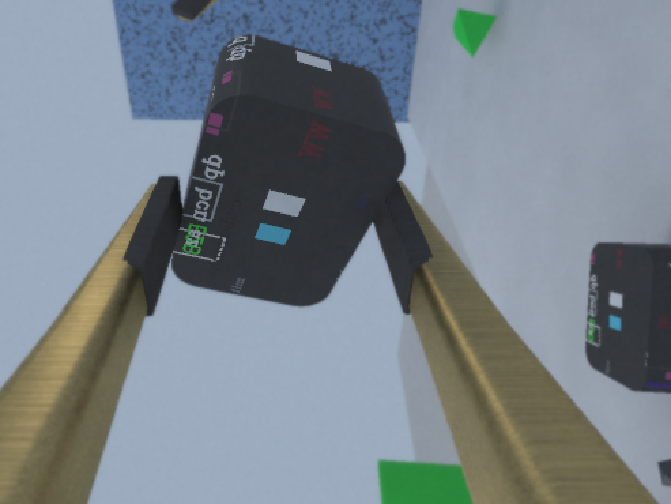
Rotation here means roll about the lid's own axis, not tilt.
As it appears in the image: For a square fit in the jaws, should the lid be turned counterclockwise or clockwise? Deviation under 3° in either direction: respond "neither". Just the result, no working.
Counterclockwise
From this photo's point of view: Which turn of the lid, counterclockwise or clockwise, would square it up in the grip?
Counterclockwise
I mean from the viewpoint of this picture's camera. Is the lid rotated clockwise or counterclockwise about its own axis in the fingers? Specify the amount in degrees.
Clockwise, 18.0°
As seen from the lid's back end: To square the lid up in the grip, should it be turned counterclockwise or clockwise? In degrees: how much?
Counterclockwise, 18.0°
